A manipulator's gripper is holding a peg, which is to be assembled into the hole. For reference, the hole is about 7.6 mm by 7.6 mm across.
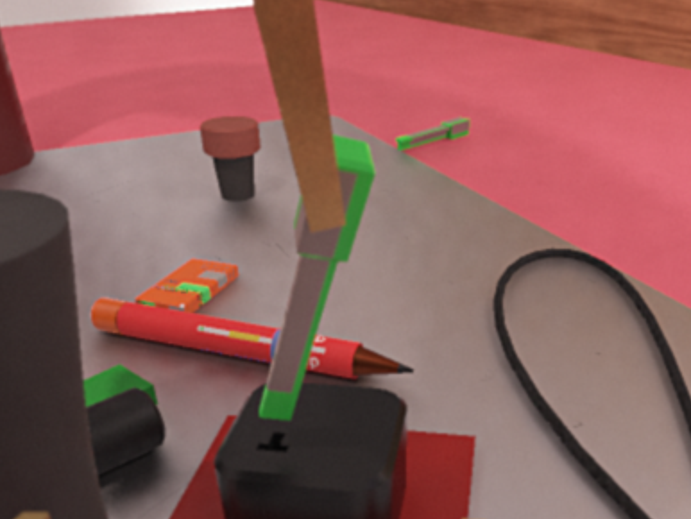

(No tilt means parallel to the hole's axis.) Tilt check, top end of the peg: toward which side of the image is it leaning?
Right

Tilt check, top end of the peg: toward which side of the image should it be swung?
Left

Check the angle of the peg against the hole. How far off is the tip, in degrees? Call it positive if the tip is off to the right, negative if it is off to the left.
-15°

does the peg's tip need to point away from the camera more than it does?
no

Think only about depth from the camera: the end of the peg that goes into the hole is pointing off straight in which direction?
Away from the camera

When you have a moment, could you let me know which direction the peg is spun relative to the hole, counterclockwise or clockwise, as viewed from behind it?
Counterclockwise

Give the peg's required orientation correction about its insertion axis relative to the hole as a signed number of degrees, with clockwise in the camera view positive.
18°

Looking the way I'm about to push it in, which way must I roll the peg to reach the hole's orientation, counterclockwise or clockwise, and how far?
Clockwise, 18°.

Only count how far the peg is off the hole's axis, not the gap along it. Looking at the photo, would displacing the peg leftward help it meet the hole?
Yes
